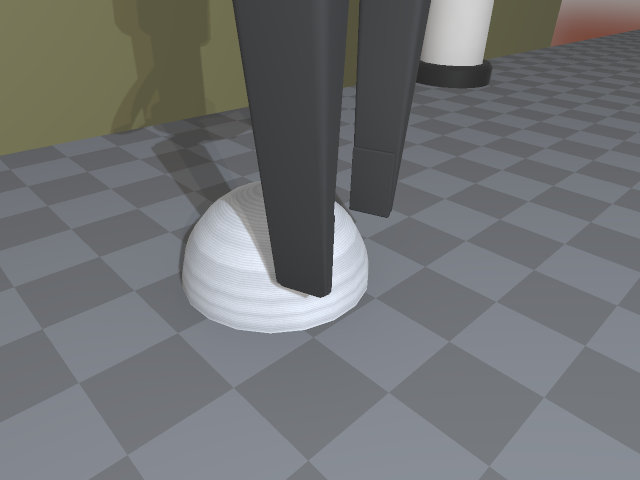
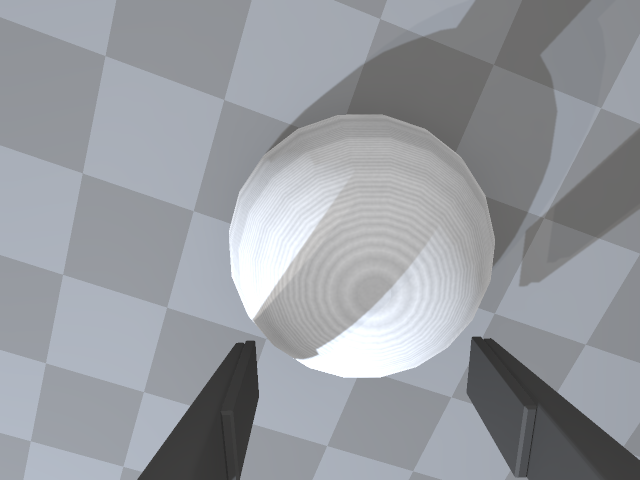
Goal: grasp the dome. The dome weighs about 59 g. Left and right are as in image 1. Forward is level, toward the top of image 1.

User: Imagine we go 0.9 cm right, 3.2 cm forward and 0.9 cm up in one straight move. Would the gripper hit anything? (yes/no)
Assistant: yes
